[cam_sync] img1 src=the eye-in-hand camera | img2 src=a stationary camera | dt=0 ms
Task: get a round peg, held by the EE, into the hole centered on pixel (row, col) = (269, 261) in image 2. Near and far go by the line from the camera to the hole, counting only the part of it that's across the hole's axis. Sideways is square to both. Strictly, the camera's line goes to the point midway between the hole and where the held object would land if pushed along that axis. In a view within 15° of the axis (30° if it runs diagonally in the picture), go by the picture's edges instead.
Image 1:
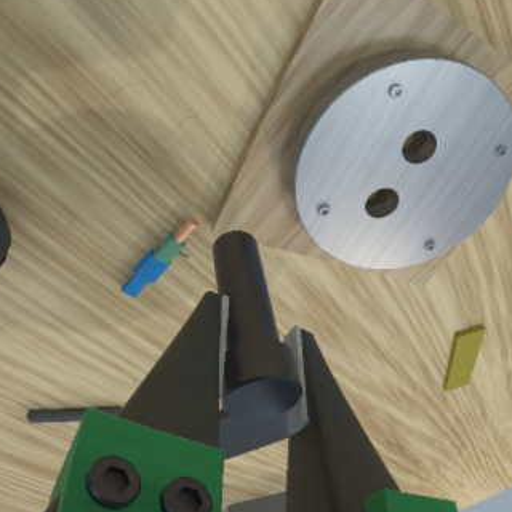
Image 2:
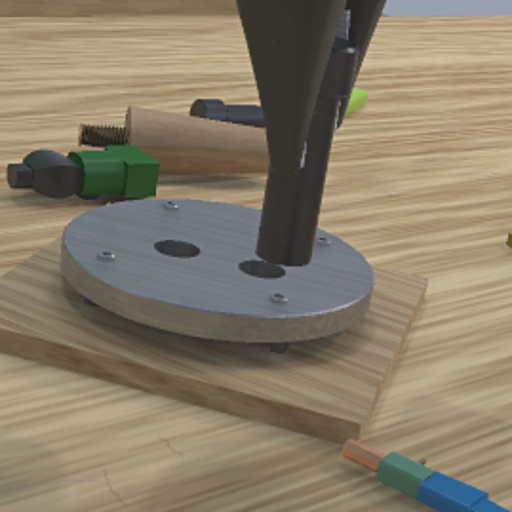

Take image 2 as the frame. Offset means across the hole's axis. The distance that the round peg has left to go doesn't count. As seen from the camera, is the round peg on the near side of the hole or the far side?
near
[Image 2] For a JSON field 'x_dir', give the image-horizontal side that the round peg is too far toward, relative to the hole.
right
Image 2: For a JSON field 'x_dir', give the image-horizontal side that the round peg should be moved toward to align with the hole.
left
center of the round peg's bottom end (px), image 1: (235, 248)
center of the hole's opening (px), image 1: (382, 203)
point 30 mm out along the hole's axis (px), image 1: (420, 268)
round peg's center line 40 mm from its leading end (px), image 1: (260, 386)
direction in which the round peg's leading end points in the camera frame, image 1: [-0.15, -0.73, 0.67]
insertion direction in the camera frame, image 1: [-0.15, -0.73, 0.67]
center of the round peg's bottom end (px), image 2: (283, 255)
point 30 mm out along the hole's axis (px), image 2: (281, 149)
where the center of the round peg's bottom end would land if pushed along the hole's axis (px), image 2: (266, 355)
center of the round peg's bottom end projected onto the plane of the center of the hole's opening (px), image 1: (226, 199)
